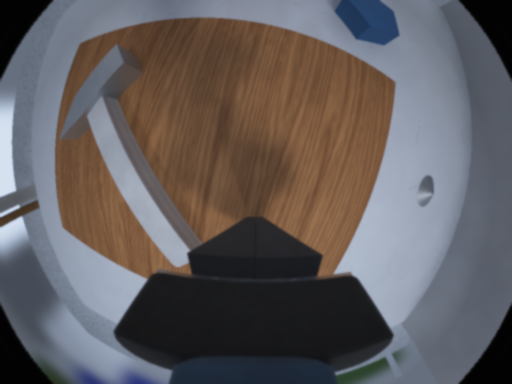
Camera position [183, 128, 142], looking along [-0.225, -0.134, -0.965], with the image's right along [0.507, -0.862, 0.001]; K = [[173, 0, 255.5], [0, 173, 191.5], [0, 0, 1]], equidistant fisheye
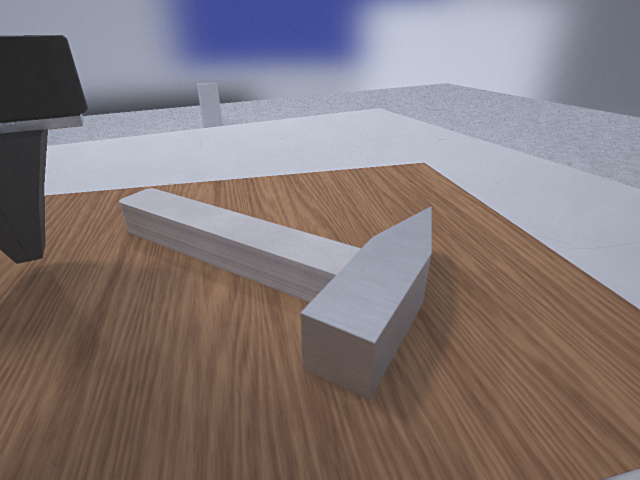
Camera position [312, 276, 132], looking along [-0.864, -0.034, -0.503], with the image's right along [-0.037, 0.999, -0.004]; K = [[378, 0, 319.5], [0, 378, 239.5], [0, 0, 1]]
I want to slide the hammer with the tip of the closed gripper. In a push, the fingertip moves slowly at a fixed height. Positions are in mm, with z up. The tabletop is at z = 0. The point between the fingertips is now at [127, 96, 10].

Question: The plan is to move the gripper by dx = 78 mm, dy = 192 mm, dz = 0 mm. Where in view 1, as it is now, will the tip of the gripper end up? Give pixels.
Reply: [127, 59]

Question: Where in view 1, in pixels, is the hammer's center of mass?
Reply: [100, 99]

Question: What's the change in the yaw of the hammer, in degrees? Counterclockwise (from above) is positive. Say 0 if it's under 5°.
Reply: 32

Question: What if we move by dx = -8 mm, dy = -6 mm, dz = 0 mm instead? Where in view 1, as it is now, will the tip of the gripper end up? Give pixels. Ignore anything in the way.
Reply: [256, 235]

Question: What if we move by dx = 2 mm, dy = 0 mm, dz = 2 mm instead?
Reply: [255, 224]
